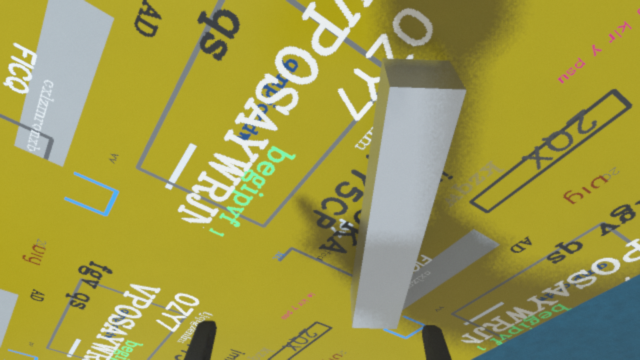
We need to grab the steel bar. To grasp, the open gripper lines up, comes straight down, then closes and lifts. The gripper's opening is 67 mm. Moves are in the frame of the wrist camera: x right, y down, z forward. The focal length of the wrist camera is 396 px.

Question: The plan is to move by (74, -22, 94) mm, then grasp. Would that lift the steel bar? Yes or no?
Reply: No

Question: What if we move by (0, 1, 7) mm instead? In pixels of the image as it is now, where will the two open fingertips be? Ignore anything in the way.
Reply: (221, 320) and (417, 324)

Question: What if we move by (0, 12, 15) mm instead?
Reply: (227, 342) and (411, 345)

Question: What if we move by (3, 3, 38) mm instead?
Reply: (247, 299) and (406, 302)
